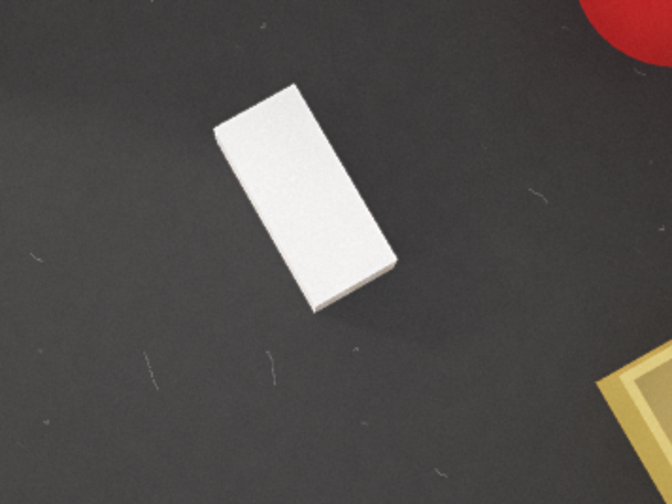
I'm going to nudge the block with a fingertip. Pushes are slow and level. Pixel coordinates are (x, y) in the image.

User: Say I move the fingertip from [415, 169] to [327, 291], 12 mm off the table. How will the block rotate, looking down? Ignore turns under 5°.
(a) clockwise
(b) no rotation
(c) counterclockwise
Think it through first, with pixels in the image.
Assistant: In the image, it goes mostly down.
The center of mass is at [304, 199].
The push's line passes right of the center of mass.
Pushing down, right of the center of mass, turns it clockwise.
Answer: a
